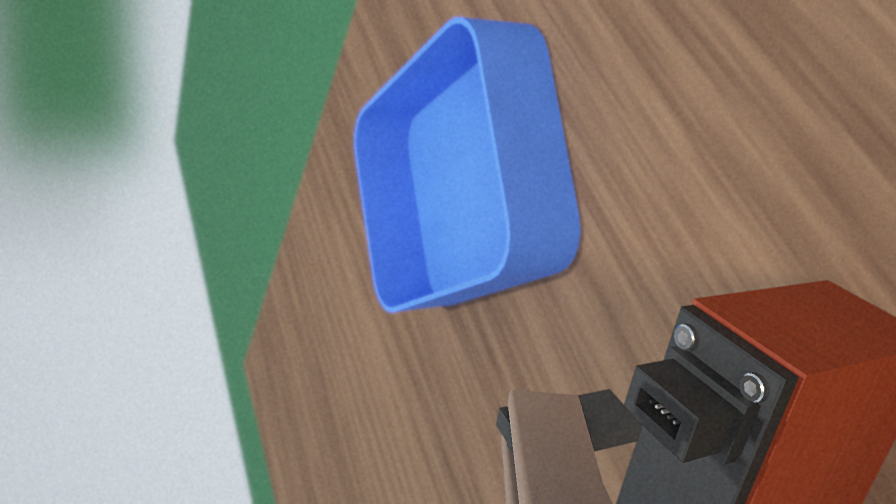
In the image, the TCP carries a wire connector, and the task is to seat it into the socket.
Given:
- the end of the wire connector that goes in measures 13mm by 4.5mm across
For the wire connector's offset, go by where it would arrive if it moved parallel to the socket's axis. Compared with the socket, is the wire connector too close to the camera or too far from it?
Too far
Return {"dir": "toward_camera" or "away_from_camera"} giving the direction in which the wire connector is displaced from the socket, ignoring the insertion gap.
{"dir": "away_from_camera"}
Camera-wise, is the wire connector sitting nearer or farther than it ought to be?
farther
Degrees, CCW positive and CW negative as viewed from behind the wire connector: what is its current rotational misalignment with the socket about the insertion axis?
-3°
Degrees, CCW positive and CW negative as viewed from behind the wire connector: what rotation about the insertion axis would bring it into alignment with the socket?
3°
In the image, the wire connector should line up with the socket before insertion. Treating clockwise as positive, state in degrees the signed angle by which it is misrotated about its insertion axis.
+3°
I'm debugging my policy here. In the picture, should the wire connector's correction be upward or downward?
Downward
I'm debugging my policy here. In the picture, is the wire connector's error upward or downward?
Upward
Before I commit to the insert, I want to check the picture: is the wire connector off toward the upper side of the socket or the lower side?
It's off toward the upper side in the picture.
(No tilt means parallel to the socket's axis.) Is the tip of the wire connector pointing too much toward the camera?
Yes
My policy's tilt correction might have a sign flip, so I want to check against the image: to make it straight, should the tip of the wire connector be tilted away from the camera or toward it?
The tip should be tilted away from the camera.
